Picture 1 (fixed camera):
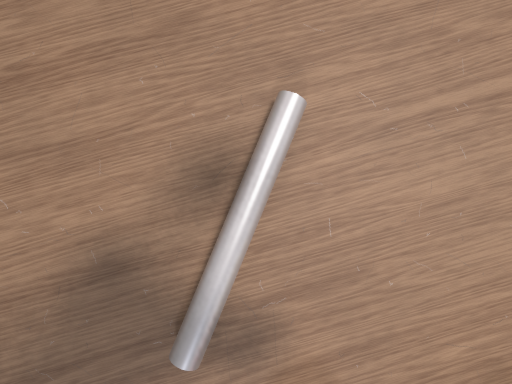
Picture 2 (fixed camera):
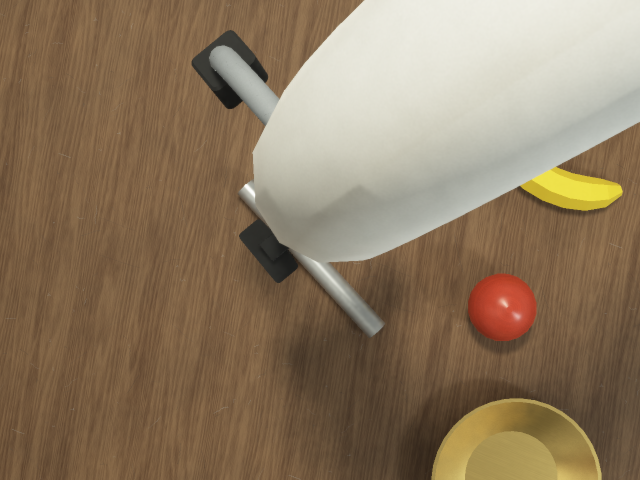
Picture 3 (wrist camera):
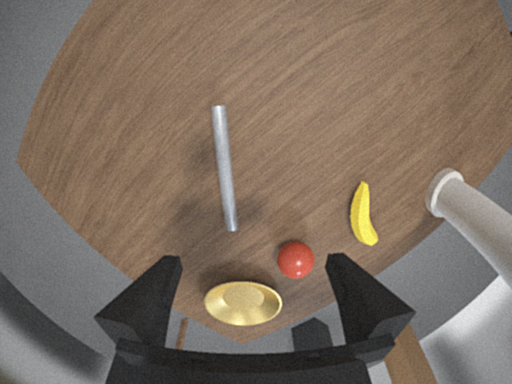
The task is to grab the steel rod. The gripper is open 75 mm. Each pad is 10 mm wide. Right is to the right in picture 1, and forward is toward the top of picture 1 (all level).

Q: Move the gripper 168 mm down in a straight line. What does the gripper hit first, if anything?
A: Nothing
